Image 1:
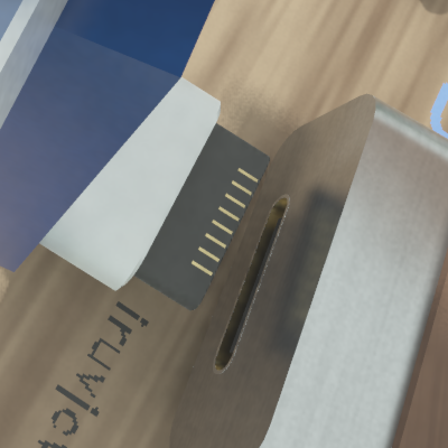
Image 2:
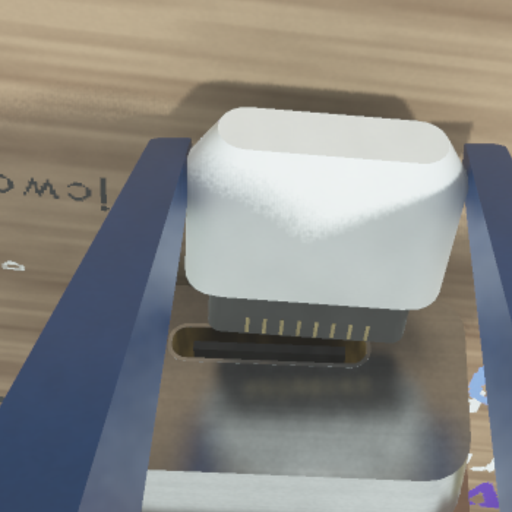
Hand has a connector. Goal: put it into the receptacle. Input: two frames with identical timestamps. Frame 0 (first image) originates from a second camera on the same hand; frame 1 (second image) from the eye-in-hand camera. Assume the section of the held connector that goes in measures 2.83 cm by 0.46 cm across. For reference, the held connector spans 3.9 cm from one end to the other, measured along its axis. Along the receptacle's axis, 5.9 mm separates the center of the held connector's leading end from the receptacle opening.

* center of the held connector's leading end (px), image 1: [231, 231]
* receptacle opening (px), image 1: [252, 280]
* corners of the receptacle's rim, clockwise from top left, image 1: [274, 202], [290, 195], [227, 369], [211, 369]
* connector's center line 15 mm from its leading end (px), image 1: [149, 179]
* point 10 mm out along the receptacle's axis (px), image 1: [196, 250]
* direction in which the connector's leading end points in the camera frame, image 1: [0.85, 0.53, 0.02]
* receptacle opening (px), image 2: [269, 345]
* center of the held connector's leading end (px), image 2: [306, 324]
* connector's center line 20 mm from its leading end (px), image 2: [319, 236]
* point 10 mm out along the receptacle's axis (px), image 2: [267, 307]
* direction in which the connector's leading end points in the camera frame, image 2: [-0.10, 0.71, 0.70]
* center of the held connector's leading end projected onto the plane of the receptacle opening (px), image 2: [306, 346]
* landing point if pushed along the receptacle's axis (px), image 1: [263, 248]

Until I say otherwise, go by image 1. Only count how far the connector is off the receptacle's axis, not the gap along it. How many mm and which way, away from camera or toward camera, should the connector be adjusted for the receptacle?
1.8 mm toward the camera.

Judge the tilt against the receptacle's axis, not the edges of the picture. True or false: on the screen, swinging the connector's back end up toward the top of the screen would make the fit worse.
True

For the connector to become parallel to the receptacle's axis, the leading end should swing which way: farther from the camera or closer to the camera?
farther

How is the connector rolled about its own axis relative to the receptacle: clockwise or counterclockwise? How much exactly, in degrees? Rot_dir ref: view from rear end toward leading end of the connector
1° counterclockwise

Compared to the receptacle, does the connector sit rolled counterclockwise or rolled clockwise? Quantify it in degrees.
1° counterclockwise

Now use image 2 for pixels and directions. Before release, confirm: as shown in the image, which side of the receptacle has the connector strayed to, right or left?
Right

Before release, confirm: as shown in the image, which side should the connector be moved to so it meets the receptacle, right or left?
Left
